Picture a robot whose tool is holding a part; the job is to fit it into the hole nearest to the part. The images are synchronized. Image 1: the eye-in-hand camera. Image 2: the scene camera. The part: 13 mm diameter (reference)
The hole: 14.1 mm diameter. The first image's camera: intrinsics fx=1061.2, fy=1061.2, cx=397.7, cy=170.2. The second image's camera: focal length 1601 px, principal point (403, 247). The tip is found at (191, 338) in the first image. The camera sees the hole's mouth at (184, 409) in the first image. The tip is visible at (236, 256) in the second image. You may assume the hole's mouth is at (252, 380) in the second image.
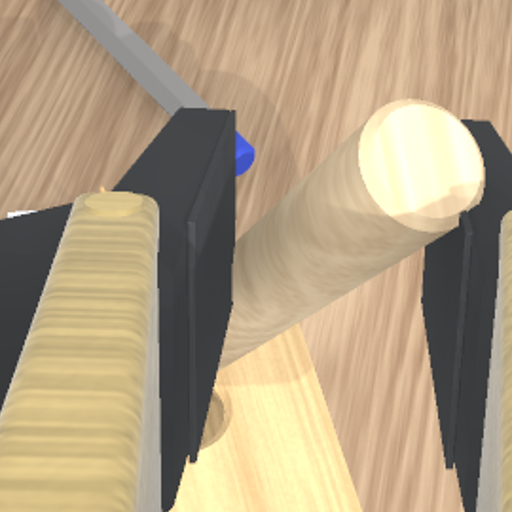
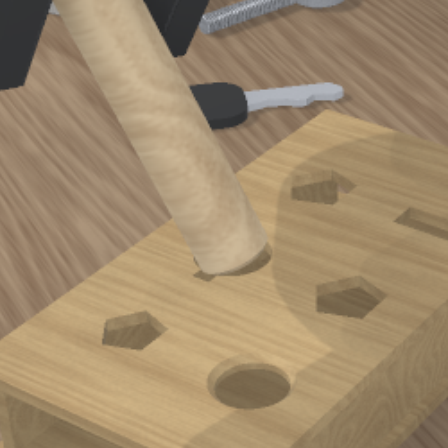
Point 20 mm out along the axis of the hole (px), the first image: (191, 347)
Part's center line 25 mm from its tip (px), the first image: (240, 302)
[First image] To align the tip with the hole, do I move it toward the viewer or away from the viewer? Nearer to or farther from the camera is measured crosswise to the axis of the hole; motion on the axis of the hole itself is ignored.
Away
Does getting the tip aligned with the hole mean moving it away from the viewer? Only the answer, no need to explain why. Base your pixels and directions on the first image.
Yes
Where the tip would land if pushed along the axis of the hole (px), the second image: (245, 374)
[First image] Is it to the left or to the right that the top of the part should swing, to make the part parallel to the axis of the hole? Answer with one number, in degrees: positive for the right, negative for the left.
-14
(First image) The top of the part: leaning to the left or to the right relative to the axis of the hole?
Right
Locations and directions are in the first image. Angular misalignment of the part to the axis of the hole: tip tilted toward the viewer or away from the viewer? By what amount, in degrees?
20 degrees away
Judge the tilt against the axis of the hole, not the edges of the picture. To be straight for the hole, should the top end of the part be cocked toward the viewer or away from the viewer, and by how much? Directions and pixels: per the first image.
Away from the viewer, 20°
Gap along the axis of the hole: 26.1 mm
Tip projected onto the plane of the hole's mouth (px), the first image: (182, 420)
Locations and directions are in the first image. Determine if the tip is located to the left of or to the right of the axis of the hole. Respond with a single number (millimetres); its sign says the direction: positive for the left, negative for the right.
+0.1
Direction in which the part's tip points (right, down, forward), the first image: [-0.43, 0.33, 0.84]
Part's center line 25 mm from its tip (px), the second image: (171, 136)
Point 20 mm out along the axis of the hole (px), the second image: (245, 291)
